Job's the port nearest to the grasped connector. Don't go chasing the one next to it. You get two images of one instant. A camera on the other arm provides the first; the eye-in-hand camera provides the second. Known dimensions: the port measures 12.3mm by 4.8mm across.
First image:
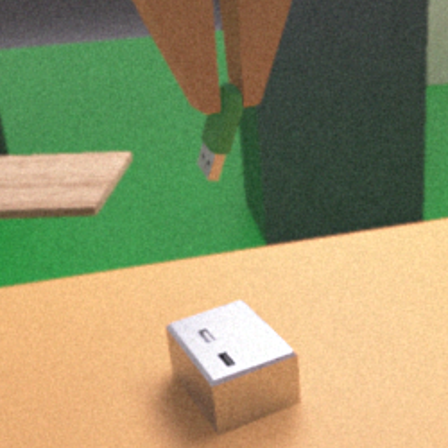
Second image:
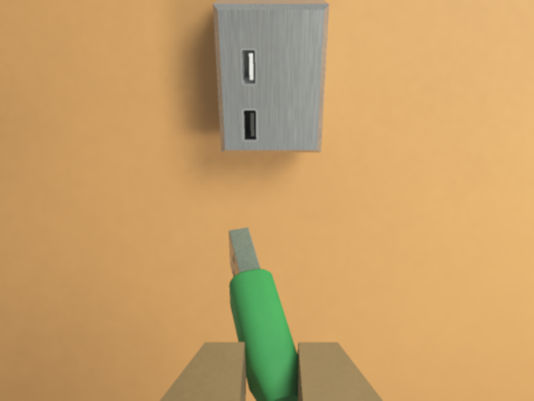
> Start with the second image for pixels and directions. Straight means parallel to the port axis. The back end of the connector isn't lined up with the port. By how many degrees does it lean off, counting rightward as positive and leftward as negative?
+17°
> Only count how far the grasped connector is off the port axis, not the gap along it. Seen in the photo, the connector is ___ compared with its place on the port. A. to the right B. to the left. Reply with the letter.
A
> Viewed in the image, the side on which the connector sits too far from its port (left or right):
Right
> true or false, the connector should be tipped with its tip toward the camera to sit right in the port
false
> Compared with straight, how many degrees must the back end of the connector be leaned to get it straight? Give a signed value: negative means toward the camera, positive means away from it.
-15°
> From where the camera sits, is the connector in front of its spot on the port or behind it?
in front
